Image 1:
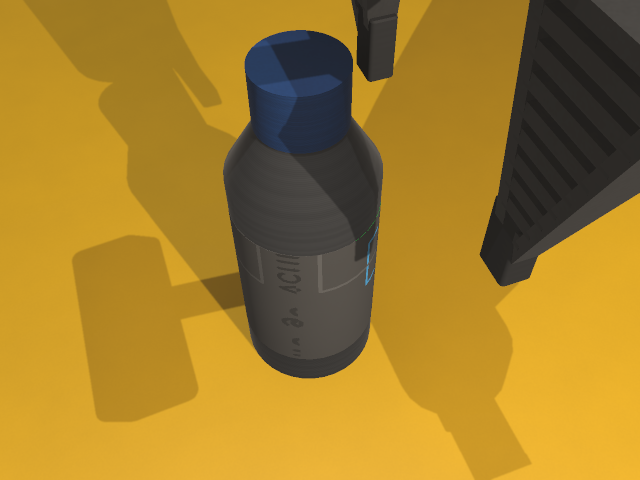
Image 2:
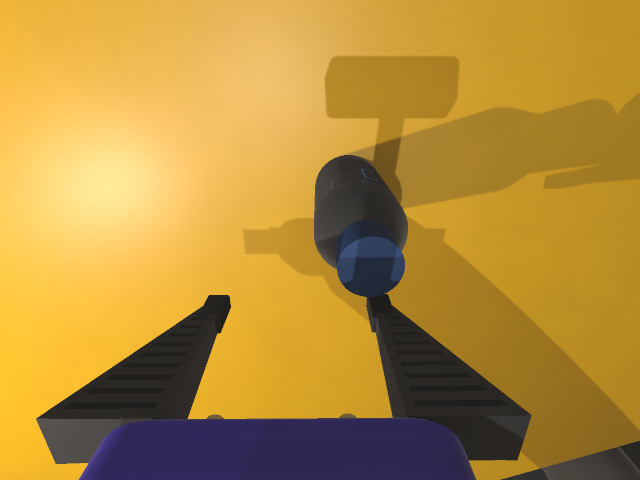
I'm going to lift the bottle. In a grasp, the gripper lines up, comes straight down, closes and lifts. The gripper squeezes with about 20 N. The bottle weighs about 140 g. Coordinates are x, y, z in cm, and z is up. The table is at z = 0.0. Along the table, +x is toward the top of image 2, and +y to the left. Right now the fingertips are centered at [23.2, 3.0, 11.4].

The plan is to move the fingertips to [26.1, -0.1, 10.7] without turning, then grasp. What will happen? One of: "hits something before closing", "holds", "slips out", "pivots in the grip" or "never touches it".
holds

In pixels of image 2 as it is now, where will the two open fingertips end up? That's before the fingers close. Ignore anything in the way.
[295, 239] and [435, 238]

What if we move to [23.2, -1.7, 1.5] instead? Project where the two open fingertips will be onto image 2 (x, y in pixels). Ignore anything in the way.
[327, 226] and [415, 225]

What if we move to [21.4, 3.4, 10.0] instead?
[233, 315] and [354, 314]
